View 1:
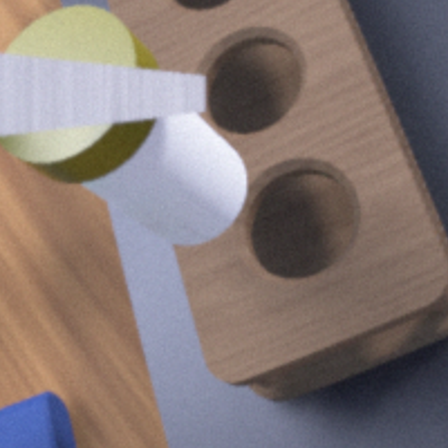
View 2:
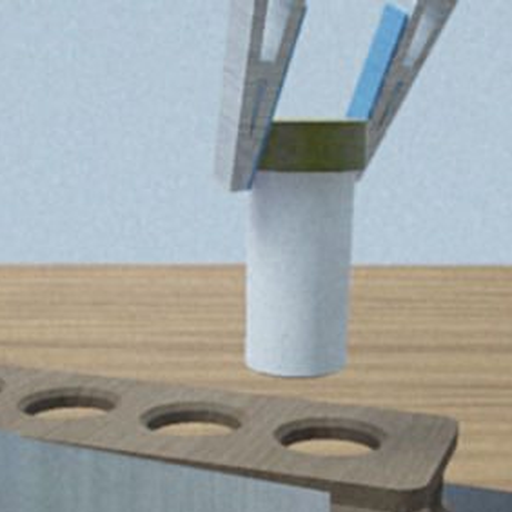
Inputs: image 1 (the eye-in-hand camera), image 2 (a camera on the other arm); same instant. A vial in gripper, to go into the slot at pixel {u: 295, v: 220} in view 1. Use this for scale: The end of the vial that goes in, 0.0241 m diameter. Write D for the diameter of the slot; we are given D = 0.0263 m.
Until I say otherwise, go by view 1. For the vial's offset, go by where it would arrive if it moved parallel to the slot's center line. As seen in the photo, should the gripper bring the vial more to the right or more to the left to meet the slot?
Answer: It should bring it more to the right.
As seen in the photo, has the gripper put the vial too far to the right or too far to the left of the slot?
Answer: It has put it too far to the left.
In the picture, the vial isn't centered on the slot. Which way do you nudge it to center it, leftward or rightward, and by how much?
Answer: Rightward, 14.9 mm
